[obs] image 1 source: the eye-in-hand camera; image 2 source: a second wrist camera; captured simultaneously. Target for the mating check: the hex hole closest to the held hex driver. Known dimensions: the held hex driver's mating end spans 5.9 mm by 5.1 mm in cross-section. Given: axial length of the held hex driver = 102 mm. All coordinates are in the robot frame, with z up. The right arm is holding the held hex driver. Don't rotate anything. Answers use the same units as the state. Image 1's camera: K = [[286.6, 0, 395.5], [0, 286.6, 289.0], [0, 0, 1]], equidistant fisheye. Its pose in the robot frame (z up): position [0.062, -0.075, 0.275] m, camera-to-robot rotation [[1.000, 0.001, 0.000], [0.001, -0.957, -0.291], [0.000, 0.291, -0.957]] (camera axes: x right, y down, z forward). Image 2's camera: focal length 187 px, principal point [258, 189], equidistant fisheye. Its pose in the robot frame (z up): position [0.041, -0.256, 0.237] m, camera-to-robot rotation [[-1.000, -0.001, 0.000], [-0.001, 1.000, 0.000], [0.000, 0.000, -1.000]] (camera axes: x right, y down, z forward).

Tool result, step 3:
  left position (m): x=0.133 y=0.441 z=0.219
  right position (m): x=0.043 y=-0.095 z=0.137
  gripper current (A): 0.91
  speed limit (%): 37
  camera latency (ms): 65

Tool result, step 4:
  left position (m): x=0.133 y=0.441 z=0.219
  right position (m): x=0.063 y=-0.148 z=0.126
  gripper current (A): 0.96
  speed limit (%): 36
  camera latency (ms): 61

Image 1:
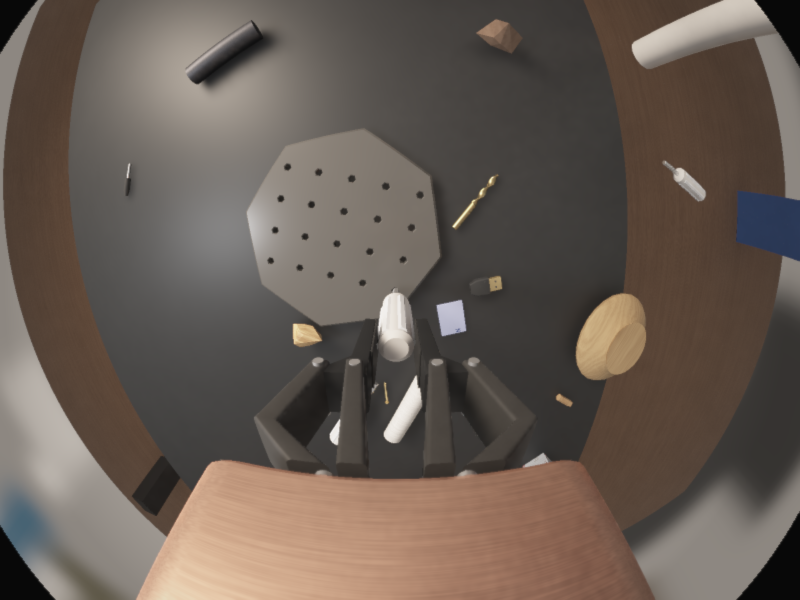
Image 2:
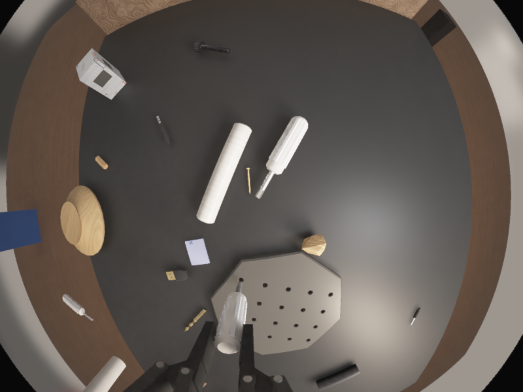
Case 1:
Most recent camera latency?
61 ms
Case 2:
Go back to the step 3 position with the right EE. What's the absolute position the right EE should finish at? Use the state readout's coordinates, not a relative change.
x=0.043 y=-0.095 z=0.137
